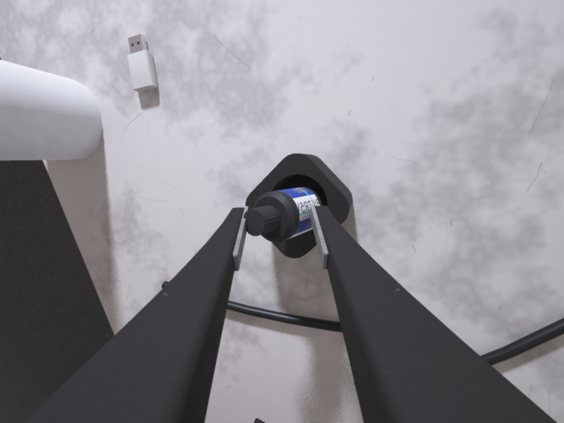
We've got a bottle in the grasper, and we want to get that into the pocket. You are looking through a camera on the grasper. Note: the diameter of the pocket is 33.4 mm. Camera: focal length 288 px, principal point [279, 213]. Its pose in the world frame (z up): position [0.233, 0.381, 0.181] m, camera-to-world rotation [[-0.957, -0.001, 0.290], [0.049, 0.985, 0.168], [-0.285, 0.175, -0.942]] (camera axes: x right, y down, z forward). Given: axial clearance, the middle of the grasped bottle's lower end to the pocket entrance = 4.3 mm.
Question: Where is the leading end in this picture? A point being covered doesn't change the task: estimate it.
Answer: [304, 208]
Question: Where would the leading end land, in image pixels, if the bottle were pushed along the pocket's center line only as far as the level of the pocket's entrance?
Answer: [306, 207]
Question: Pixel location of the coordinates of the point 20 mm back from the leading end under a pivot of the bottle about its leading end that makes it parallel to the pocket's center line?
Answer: [296, 215]
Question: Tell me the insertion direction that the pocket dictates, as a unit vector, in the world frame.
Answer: [0.00, 0.00, -1.00]
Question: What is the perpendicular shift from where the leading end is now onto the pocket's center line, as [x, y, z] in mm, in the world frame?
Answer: [4.9, -1.9, 0.0]
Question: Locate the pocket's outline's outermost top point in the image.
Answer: [298, 174]
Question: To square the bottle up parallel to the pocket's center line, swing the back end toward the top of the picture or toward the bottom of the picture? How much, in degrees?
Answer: 0°
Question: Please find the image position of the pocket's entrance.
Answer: [297, 204]
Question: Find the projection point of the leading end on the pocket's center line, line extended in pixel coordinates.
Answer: [295, 205]
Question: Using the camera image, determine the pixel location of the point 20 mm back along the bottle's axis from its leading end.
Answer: [284, 214]
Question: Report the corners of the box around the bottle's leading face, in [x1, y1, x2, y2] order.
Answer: [289, 190, 321, 226]
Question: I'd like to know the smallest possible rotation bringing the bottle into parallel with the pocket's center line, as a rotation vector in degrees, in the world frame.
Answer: [-1, -18, 0]
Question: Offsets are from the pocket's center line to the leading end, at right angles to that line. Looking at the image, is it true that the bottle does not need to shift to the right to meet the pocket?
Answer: Yes
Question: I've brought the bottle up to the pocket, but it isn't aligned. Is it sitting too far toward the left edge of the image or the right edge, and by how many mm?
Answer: The right edge, 5.0 mm
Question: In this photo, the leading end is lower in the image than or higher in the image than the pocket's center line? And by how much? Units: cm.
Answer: 0.17 cm lower
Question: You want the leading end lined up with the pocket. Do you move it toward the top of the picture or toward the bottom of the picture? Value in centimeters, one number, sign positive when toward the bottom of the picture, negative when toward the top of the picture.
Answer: -0.17
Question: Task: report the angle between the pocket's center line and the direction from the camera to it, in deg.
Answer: 15
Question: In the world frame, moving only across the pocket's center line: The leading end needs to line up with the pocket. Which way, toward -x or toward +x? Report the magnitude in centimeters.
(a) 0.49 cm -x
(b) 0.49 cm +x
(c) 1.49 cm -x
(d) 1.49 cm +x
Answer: b
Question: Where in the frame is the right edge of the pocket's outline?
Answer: [327, 205]
